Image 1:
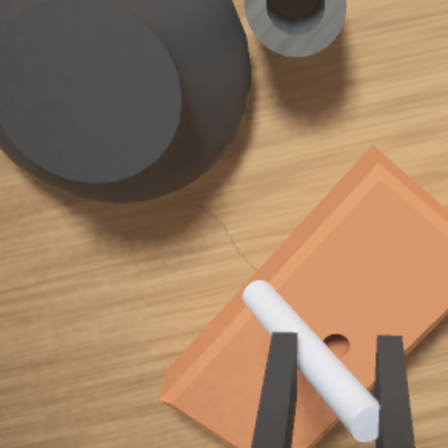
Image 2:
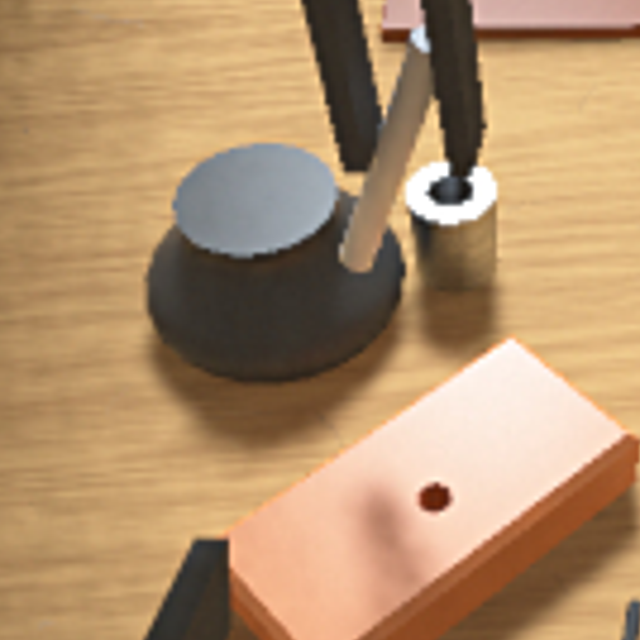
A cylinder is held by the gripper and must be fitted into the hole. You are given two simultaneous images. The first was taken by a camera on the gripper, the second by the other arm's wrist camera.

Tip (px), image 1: [258, 295]
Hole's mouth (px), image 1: [335, 346]
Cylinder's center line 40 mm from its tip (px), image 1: [361, 413]
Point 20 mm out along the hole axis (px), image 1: [341, 396]
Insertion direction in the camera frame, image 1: [-0.10, -0.44, 0.89]
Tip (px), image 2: [356, 258]
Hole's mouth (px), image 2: [434, 498]
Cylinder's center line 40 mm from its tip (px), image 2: [425, 57]
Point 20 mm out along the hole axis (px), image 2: [425, 424]
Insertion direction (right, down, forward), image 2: [0.03, 0.56, 0.83]
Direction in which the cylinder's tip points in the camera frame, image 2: [-0.33, 0.49, 0.81]
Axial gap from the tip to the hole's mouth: 28.3 mm
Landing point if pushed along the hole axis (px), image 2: [376, 373]
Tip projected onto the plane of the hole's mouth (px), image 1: [261, 232]
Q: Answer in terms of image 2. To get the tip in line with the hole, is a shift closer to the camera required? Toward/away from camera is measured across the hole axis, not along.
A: Yes
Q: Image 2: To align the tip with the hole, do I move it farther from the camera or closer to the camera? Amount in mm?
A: Closer, 29.2 mm
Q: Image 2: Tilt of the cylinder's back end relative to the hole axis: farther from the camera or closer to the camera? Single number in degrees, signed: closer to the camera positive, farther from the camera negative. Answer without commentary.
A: +6
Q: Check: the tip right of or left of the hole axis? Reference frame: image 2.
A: Left
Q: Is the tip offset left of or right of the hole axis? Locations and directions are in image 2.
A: Left
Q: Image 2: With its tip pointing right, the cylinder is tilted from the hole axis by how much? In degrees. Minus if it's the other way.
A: -20
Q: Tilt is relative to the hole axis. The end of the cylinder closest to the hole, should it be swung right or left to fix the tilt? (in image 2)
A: It should be swung right.
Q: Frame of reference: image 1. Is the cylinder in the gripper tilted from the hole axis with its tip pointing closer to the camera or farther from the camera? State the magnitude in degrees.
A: 0°
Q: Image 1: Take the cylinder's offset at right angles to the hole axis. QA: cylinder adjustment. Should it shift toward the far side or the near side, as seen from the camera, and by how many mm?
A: Far side, 26.4 mm
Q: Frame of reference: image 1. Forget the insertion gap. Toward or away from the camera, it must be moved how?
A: Away from the camera
